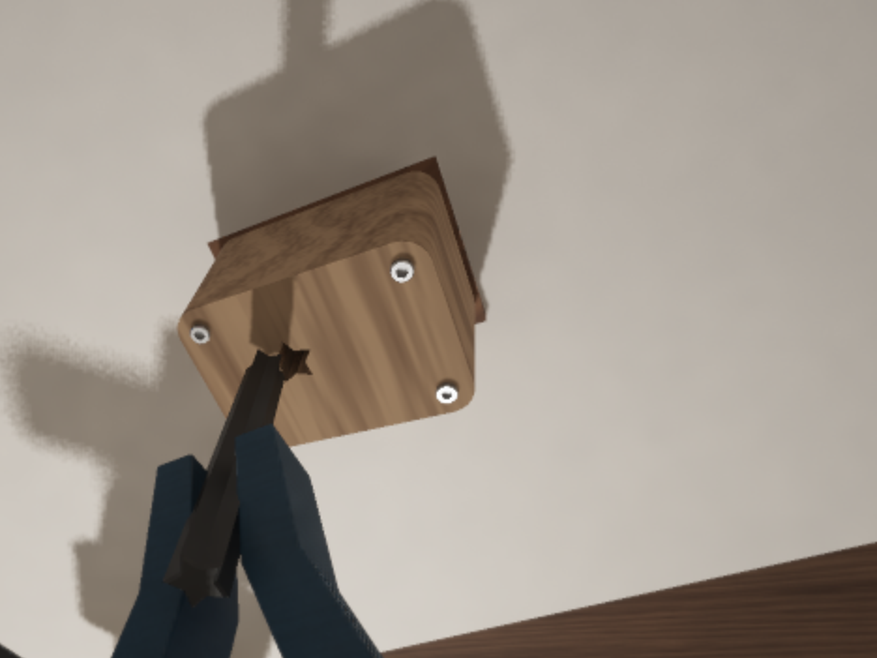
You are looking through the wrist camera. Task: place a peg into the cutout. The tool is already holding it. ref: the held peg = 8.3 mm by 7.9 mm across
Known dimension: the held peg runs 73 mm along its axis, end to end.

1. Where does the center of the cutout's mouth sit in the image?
(291, 362)
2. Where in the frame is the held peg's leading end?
(267, 366)
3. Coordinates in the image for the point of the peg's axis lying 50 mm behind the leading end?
(228, 486)
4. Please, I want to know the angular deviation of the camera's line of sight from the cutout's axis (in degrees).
35°
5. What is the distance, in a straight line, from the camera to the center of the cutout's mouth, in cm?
15.1 cm
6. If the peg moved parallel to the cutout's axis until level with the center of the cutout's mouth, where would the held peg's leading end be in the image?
(270, 358)
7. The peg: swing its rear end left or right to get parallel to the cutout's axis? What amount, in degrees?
left, 2°
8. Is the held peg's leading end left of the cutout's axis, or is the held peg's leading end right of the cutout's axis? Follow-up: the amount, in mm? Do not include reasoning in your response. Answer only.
left, 4 mm
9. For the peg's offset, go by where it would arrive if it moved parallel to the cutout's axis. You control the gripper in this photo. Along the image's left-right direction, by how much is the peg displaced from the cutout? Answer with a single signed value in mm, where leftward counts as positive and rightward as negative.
+4 mm
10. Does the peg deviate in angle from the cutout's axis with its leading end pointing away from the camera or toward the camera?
away
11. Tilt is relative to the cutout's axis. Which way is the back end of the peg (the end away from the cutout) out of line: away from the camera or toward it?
Toward it
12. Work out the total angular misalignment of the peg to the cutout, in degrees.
15°
